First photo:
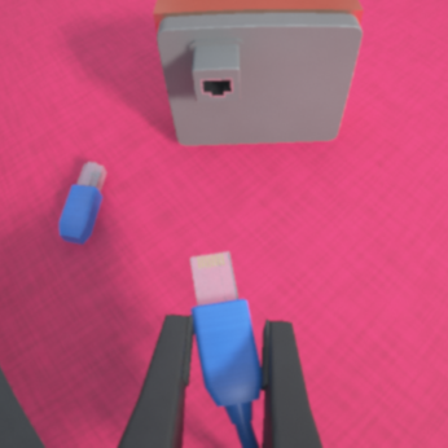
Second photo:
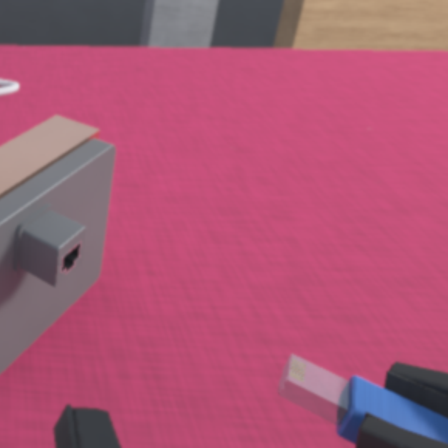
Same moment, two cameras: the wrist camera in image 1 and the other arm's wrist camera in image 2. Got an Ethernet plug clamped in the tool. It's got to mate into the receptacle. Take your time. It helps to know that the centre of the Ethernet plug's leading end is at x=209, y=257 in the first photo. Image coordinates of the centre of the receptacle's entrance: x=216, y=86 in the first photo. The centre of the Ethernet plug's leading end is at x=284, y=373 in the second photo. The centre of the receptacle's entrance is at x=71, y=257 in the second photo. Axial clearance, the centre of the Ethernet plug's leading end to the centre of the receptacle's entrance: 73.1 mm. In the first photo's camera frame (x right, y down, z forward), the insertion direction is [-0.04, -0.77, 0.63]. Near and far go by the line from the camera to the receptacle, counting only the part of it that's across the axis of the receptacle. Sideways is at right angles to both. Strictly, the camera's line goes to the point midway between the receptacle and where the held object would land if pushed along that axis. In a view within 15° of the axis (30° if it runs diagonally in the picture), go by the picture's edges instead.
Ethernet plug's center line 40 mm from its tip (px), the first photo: x=235, y=388
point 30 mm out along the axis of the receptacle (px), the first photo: x=215, y=143
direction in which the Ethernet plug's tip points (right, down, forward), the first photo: [-0.20, -0.82, 0.53]
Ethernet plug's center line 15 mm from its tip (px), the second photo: x=344, y=403
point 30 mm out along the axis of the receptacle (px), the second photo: x=147, y=296
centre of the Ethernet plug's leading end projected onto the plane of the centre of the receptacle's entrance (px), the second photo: x=68, y=260
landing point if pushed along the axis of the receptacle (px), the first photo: x=212, y=87
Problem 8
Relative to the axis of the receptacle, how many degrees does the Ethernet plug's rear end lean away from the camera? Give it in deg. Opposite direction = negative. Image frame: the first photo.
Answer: 6
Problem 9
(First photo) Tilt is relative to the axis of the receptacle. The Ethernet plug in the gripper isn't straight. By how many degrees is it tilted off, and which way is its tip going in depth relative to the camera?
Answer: 6°, tip toward the camera
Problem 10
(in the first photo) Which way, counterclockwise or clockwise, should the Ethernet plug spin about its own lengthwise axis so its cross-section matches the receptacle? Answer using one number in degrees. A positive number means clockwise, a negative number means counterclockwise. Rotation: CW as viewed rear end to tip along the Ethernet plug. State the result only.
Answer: -4
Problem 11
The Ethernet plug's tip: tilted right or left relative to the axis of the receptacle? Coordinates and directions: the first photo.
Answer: left
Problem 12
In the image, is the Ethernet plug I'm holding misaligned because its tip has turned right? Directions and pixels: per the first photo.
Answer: No
